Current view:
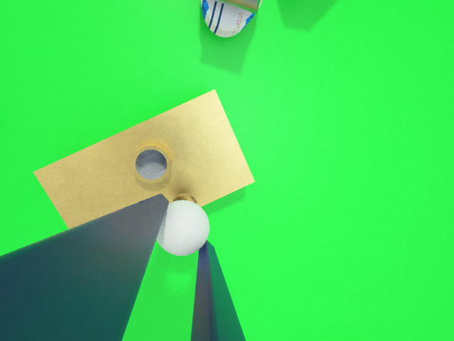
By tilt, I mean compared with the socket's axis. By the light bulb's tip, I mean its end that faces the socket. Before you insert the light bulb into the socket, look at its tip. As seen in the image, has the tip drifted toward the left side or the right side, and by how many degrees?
The right side, 2 degrees
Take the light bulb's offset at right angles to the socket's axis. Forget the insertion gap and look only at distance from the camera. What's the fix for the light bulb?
Move it toward the camera.
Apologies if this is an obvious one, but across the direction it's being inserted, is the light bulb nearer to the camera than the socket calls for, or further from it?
further
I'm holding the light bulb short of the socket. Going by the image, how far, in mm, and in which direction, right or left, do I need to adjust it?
17.8 mm, left
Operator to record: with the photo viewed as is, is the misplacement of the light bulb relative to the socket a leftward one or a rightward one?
Rightward
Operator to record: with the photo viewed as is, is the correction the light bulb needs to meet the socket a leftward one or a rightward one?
Leftward
